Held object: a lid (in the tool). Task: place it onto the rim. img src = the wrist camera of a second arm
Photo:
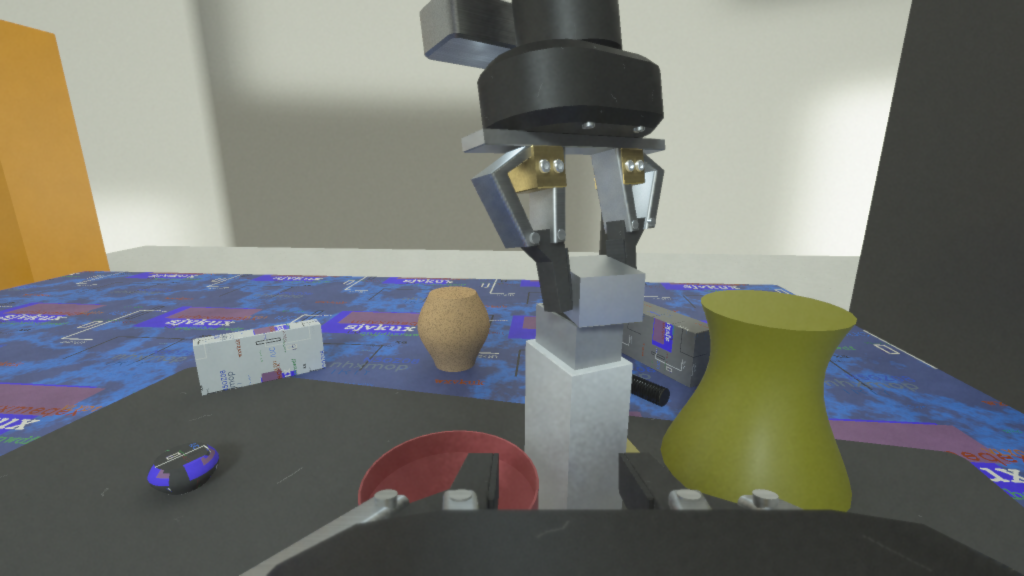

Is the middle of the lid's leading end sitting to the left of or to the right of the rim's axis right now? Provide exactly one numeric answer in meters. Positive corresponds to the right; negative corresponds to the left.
0.0070
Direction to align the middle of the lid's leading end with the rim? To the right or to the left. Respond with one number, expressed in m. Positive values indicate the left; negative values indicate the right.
0.0070
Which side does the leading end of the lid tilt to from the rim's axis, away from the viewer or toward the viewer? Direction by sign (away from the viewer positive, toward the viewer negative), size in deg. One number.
0
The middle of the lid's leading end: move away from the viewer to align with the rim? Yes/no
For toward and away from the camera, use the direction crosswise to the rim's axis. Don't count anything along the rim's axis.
yes
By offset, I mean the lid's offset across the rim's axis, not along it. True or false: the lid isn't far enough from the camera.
True
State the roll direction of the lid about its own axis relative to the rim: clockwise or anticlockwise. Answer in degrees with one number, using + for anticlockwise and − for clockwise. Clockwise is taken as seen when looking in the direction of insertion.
-12
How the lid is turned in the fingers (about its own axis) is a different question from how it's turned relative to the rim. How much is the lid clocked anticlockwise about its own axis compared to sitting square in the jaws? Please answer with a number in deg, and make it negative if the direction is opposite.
-27
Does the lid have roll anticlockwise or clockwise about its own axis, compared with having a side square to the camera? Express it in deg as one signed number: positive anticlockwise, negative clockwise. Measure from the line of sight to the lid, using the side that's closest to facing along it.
23
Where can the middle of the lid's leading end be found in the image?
(592, 310)
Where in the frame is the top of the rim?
(577, 311)
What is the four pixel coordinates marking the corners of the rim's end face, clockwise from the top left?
(536, 303), (578, 297), (623, 319), (576, 326)
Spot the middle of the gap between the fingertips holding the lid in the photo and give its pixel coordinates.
(593, 300)
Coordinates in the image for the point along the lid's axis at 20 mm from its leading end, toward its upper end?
(593, 269)
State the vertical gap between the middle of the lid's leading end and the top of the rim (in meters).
0.0024 m
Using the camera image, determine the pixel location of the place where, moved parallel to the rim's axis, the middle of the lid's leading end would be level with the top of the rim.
(592, 314)
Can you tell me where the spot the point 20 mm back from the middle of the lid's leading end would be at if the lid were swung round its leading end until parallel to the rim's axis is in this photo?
(594, 269)
